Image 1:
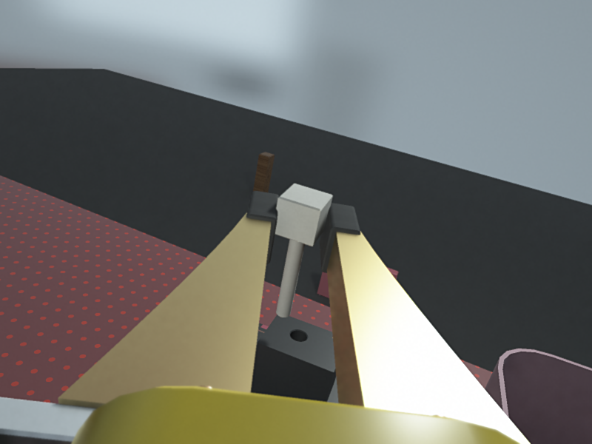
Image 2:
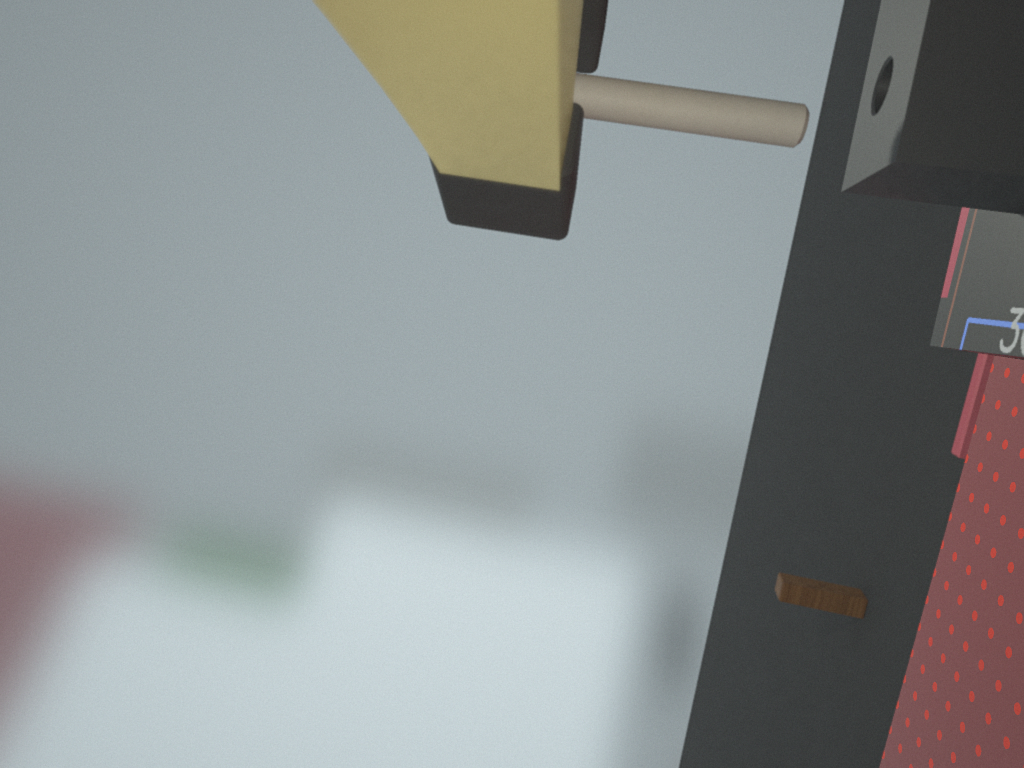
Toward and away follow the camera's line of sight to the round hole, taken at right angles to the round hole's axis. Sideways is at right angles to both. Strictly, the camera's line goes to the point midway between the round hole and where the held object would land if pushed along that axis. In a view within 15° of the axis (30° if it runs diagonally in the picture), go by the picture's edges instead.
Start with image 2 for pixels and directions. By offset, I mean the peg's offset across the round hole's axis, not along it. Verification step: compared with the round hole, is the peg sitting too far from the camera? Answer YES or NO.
NO

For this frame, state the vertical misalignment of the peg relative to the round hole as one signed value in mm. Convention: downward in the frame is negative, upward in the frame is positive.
-6 mm

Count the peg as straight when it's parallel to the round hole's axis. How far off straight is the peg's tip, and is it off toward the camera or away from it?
4.1°, away from the camera

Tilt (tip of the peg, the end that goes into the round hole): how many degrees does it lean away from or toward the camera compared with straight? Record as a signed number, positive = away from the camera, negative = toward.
4.1°

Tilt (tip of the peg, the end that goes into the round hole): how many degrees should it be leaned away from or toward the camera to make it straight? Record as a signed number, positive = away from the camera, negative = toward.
-4.1°

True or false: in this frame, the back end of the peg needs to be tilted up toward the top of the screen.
False

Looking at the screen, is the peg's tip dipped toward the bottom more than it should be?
Yes

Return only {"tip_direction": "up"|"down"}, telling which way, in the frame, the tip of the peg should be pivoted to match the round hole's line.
{"tip_direction": "up"}
